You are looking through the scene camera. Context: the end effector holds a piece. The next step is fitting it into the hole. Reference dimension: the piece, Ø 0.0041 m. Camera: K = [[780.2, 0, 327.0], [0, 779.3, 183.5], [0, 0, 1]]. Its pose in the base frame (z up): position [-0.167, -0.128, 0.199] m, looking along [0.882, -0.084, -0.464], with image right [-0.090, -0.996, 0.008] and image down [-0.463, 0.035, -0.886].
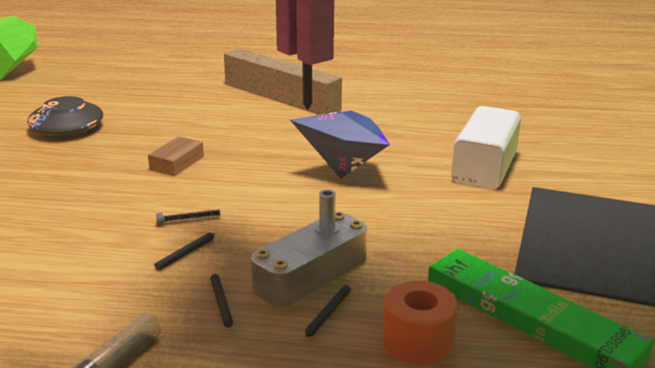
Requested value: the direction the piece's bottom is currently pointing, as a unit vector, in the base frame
[-0.08, 0.00, -1.00]

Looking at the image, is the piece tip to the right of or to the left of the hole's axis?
Left

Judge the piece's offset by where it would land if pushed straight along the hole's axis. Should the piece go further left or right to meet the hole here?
right

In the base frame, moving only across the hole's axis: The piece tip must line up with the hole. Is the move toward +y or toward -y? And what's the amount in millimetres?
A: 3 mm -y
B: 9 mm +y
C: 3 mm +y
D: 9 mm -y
D

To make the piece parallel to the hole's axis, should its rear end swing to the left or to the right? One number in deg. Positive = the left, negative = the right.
0

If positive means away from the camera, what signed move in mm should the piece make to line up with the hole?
+6 mm

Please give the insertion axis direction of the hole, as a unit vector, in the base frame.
[0.00, 0.00, -1.00]

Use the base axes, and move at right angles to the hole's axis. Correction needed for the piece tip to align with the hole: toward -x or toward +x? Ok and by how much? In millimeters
+x, 5 mm
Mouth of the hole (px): (327, 193)
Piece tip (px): (307, 109)
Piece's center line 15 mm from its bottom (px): (307, 73)
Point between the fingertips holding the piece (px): (304, 55)
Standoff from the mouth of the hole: 42 mm
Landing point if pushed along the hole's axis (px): (308, 199)
